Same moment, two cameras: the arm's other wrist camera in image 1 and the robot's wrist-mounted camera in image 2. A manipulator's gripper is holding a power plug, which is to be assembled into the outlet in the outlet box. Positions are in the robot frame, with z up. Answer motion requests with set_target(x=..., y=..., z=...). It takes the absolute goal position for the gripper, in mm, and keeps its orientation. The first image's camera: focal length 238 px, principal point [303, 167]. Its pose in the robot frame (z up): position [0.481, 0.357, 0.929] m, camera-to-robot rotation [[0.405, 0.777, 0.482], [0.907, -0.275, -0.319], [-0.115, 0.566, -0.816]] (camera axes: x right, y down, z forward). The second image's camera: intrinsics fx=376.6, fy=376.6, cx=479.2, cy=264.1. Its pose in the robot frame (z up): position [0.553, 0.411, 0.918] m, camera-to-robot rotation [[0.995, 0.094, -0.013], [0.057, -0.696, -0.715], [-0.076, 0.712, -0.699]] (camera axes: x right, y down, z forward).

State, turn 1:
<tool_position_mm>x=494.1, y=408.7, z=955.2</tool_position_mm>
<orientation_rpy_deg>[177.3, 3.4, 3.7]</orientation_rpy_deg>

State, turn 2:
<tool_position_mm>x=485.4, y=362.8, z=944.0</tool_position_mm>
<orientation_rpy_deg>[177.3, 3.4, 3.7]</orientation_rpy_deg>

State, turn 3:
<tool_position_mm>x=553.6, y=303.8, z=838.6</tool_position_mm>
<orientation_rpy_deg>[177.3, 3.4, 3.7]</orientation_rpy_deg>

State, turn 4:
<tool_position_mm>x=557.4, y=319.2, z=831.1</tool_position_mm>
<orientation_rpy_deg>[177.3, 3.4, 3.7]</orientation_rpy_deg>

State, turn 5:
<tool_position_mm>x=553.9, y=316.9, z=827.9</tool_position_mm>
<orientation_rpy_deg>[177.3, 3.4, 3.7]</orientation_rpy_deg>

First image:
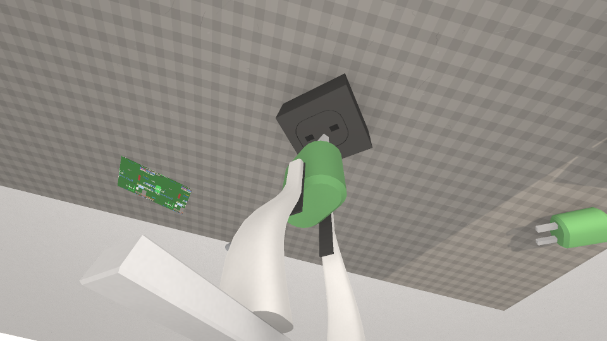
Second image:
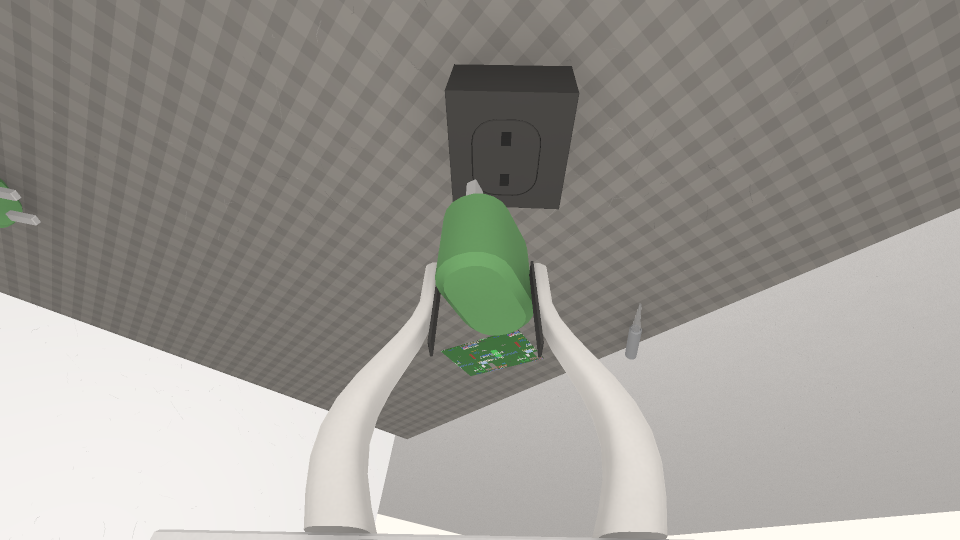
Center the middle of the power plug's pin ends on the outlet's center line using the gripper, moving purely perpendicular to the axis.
set_target(x=560.4, y=318.7, z=827.9)
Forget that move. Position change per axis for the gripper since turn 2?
x=68.5, y=-45.9, z=-116.1
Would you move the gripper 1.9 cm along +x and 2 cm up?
set_target(x=572.9, y=316.9, z=847.9)
